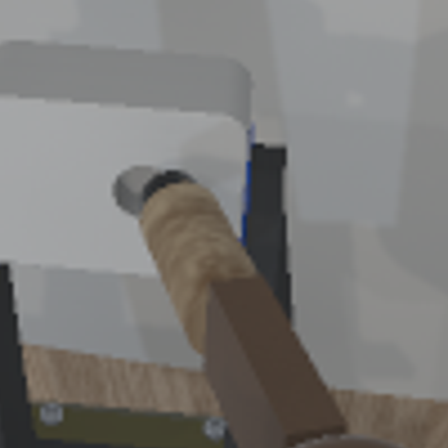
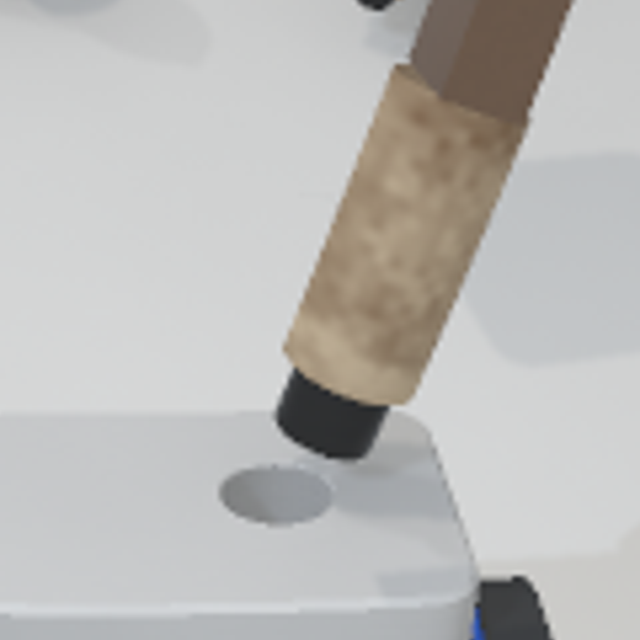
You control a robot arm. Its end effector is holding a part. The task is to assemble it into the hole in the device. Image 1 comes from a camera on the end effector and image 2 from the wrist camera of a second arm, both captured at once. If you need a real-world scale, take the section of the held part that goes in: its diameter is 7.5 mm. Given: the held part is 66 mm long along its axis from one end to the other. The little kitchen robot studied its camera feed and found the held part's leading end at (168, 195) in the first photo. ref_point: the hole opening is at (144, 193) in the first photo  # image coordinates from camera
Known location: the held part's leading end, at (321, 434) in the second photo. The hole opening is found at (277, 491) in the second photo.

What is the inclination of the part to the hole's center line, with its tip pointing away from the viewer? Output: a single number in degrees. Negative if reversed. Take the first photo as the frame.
5
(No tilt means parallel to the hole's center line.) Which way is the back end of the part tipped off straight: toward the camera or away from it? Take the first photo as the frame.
The back end is tipped toward the camera.
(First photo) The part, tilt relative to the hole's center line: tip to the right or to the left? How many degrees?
left, 19 deg
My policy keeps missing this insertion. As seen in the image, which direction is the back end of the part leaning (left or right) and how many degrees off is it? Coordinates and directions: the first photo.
Right, 19 degrees
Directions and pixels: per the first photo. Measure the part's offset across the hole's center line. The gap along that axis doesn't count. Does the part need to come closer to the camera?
No.
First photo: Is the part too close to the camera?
Yes.
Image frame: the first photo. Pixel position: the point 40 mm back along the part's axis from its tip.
(273, 404)
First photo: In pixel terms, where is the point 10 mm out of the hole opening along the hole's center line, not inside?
(136, 239)
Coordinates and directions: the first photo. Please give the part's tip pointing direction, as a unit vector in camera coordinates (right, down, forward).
[-0.35, -0.43, 0.83]
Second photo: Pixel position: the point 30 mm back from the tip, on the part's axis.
(481, 44)
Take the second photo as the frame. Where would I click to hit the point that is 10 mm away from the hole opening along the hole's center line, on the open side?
(282, 368)
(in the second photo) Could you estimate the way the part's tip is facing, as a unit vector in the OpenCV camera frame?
[-0.32, 0.92, 0.23]
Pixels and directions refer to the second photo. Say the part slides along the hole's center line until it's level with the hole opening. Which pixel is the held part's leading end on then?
(319, 473)
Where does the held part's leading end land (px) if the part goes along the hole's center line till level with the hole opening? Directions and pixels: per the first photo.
(171, 180)
